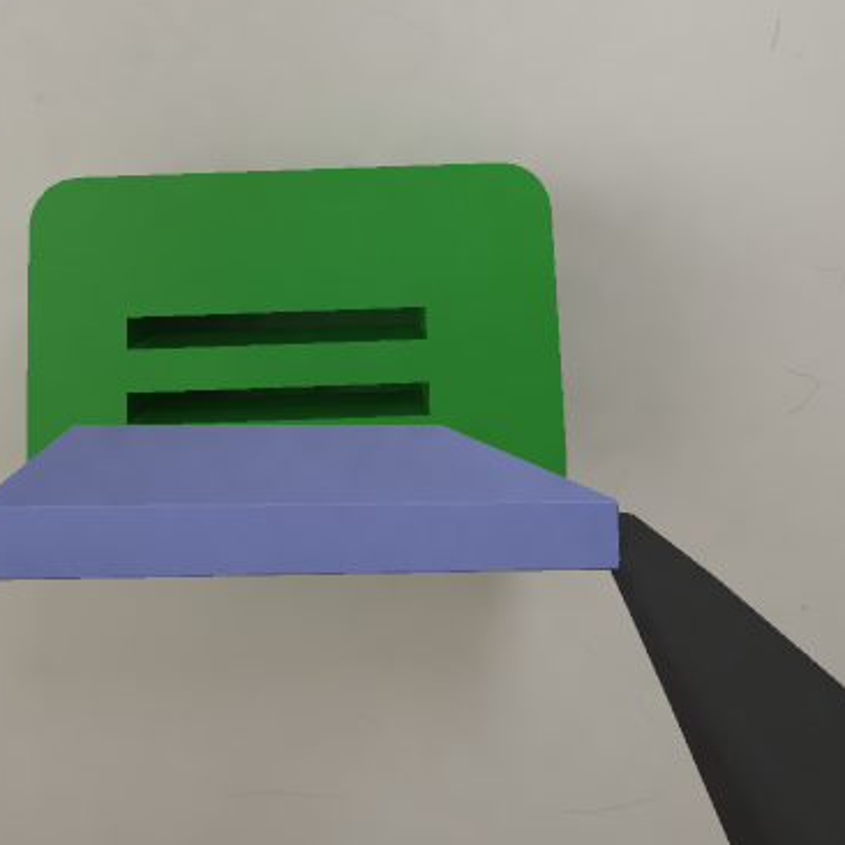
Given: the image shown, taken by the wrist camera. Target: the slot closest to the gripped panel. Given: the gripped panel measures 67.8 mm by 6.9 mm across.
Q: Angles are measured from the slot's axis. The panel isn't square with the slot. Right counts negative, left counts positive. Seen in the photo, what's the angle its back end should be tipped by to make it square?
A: 8°
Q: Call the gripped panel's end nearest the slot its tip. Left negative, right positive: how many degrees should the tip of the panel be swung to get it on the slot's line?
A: 8°
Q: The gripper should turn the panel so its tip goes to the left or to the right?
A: So the tip goes to the right.
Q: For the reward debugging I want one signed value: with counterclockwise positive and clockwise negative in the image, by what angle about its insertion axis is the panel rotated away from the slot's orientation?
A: -3°
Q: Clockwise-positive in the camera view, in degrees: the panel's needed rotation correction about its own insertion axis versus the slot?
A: -3°
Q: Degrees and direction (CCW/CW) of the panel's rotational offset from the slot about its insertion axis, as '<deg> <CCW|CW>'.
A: 3 CW
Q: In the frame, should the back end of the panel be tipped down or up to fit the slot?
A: down
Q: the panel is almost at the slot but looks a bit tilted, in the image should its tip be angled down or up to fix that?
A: its tip should be angled up.
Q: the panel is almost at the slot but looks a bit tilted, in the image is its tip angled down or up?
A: its tip is angled down.
